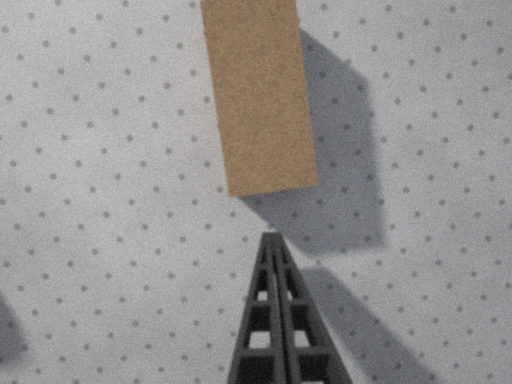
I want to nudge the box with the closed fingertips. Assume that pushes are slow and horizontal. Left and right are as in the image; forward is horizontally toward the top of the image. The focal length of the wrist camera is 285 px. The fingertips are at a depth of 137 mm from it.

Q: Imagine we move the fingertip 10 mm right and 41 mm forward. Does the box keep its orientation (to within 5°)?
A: No

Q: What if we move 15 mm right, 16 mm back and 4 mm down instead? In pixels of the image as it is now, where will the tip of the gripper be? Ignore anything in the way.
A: (299, 271)

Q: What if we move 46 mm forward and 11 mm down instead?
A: (269, 146)

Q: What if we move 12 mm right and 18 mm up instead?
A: (303, 252)
